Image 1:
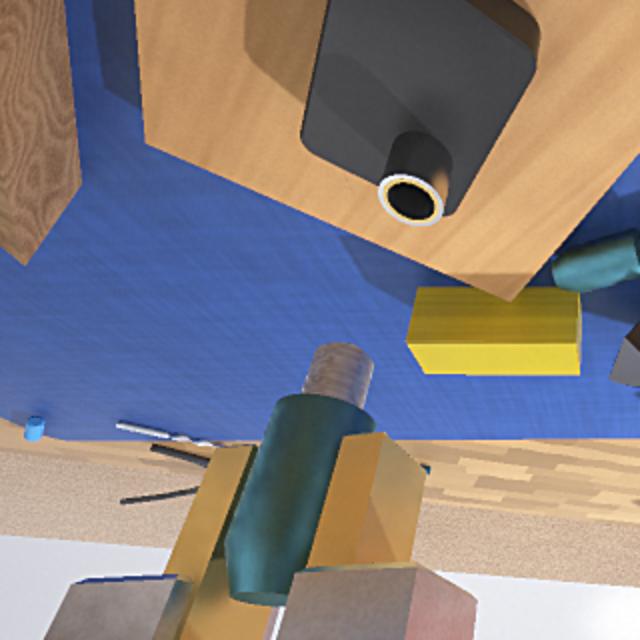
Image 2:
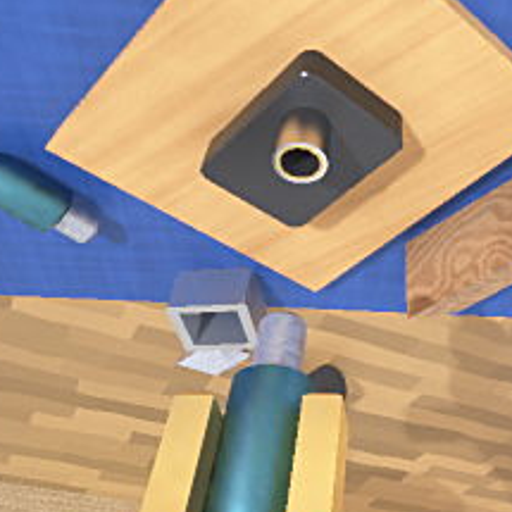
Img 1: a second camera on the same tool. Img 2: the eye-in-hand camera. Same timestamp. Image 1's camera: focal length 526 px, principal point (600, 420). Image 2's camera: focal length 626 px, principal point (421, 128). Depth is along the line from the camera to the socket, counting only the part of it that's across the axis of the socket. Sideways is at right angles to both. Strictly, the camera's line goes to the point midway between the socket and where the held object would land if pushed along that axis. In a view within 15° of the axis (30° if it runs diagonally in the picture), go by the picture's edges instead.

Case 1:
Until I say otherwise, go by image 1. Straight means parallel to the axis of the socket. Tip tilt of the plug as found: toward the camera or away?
As found, the tip is tilted 3° away from the camera.

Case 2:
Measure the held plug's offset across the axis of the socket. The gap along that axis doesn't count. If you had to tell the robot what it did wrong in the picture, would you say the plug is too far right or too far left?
I'd say it's too far left.

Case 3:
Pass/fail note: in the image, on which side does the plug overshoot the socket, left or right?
Left

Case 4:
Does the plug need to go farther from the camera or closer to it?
Farther from the camera, by 2.1 mm.
